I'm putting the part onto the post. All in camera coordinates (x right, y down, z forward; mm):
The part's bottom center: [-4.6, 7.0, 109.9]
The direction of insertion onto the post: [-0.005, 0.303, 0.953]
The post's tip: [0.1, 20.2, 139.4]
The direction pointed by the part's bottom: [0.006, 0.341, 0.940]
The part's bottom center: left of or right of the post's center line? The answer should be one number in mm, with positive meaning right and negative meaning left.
-5
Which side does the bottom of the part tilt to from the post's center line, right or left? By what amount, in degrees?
Right, 1°
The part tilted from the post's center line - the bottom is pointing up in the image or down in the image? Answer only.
Down
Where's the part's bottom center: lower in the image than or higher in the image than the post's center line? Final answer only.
Higher
